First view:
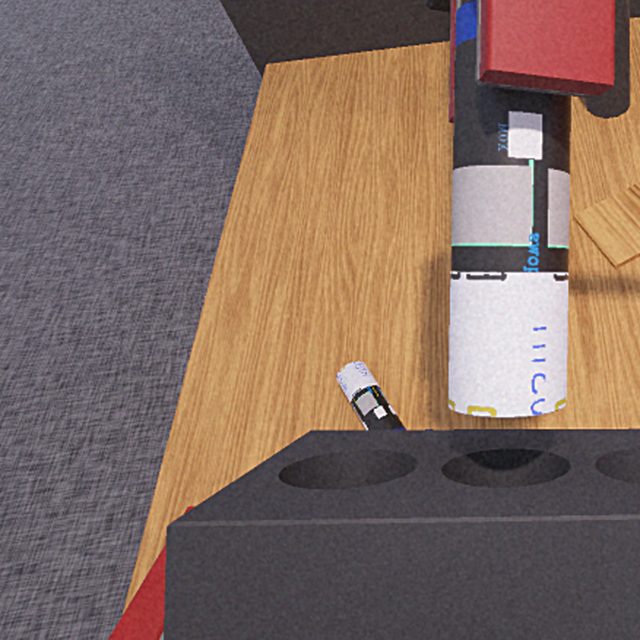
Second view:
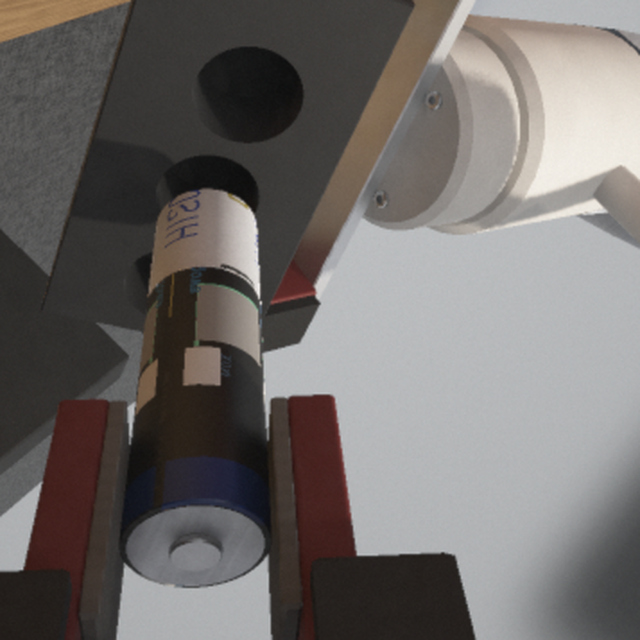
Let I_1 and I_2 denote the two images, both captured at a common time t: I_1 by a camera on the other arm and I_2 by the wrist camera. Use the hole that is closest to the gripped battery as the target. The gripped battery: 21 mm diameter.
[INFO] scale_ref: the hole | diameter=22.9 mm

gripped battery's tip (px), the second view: (206, 228)
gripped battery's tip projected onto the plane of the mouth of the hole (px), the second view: (207, 197)
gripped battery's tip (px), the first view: (508, 405)
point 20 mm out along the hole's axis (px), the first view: (508, 354)
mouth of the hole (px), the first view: (506, 466)
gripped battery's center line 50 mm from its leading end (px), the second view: (200, 426)
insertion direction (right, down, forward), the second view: [-0.09, -0.53, 0.85]
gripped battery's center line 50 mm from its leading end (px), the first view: (513, 128)
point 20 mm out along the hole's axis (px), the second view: (205, 257)
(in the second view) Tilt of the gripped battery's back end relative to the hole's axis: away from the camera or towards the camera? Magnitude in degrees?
0°
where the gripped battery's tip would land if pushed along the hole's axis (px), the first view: (506, 466)
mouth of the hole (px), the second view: (207, 197)
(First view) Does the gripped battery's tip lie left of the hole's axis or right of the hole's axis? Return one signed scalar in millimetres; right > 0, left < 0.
0.0
